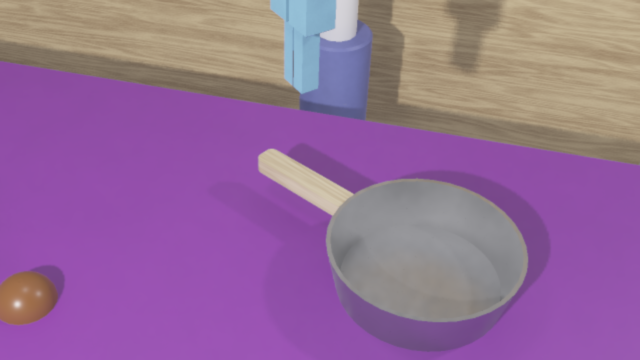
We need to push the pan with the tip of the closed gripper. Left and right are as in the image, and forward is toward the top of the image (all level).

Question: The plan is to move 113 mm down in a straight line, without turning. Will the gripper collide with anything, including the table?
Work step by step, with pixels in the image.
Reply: Path of the gripper's tip: [301, 83] to [299, 200]
Height above the table: 183 mm to 69 mm
Nothing is in the way.
Answer: No.
